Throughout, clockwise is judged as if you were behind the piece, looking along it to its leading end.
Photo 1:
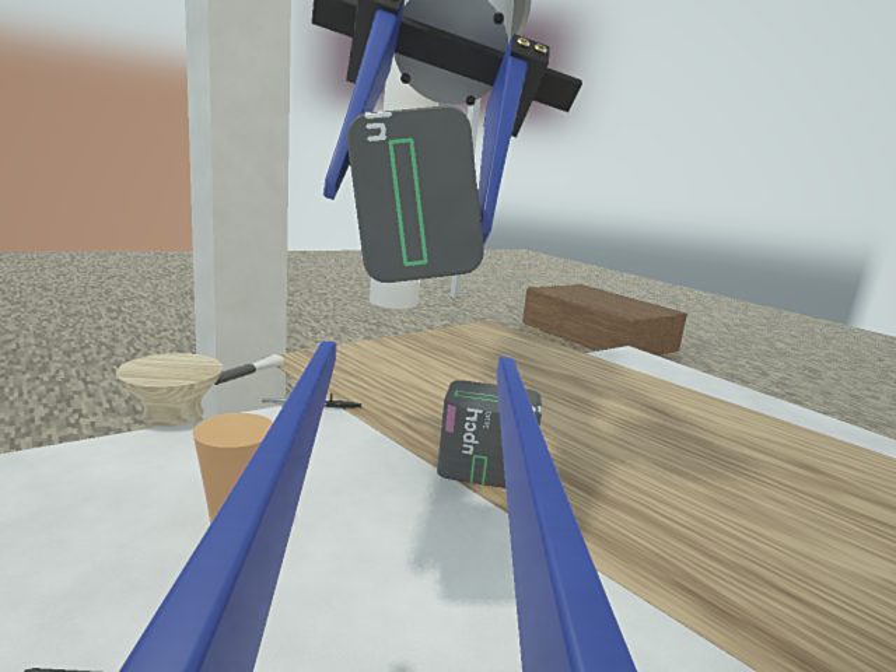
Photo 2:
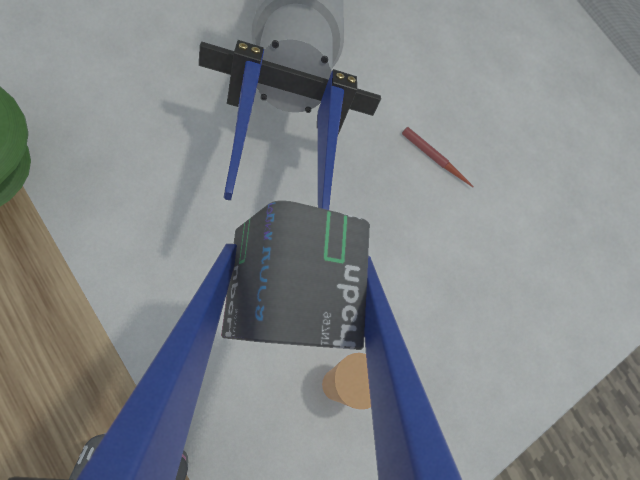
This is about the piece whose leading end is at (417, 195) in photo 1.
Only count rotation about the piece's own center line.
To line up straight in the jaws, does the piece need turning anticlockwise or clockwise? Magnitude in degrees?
Anticlockwise, 22.8°
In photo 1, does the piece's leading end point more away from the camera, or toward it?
Toward
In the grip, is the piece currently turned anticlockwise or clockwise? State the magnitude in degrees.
Clockwise, 22.8°
